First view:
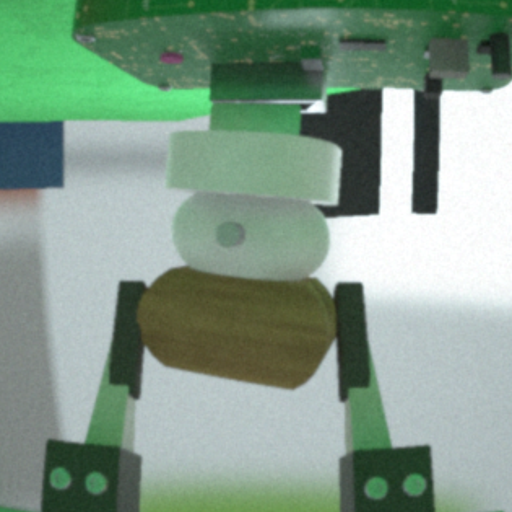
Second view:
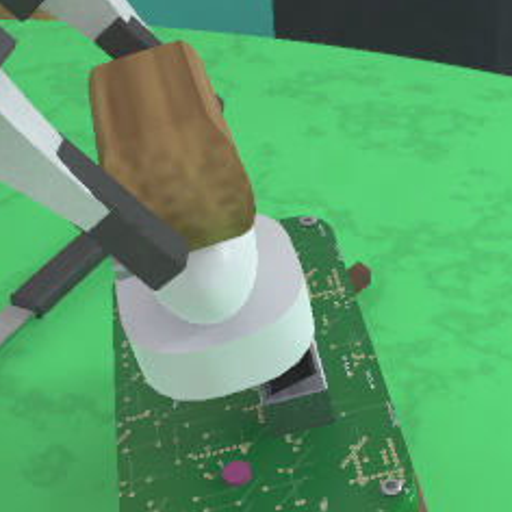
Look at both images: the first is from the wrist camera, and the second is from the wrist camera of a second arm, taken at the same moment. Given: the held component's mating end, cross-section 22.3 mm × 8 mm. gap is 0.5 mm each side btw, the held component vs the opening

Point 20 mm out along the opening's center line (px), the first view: [266, 181]
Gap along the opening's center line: 0.2 cm
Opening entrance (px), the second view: [283, 350]
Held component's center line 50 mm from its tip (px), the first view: [242, 311]

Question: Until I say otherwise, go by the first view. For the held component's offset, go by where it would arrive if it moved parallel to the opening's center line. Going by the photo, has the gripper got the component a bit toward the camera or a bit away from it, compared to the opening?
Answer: A bit toward the camera, 11 mm.

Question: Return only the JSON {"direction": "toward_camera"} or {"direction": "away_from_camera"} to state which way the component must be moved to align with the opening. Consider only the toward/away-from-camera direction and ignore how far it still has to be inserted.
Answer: {"direction": "away_from_camera"}

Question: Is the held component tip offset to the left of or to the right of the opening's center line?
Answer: Left
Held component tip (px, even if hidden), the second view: [231, 355]
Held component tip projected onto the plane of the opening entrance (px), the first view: [260, 97]
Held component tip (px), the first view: [259, 106]
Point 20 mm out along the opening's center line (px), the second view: [264, 276]

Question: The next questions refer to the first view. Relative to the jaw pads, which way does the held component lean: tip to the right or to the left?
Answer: Right

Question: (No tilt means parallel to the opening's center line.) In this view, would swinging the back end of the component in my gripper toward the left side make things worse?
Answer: Yes
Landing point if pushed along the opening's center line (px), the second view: [234, 363]
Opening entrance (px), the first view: [269, 106]
